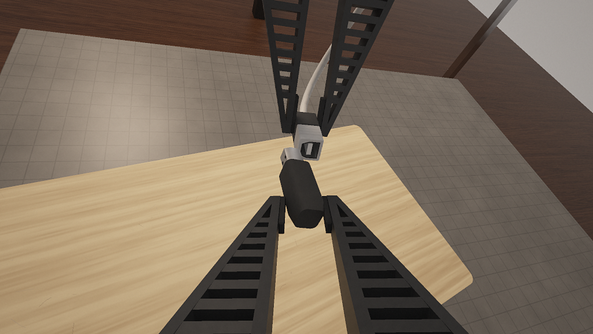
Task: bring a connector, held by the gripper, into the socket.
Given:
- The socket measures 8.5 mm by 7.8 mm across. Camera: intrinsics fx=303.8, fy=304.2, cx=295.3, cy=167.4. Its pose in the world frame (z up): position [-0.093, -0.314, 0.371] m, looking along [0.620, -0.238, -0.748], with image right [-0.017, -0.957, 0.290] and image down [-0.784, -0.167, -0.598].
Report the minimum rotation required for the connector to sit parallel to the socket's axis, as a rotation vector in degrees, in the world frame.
[-2, 1, -7]
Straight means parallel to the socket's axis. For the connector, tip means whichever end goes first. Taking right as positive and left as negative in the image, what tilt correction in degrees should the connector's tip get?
6.0°
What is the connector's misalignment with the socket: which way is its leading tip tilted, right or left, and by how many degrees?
Left, 6.0 degrees
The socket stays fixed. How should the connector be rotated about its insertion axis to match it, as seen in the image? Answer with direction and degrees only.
counterclockwise 11.8 degrees
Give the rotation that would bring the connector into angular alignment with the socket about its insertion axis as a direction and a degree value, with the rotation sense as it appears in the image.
anticlockwise 11.8 deg
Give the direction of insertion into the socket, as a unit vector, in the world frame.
[0.97, 0.00, -0.25]
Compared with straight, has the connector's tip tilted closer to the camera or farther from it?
Closer to the camera.
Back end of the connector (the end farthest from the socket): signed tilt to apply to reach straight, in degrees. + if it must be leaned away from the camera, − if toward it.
-4.0°
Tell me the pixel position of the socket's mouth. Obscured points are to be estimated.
[309, 150]
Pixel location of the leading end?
[289, 153]
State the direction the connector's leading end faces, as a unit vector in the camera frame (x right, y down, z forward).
[-0.20, -0.64, 0.74]
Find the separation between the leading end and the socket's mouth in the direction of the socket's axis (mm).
2
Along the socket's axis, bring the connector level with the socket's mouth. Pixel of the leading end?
[288, 151]
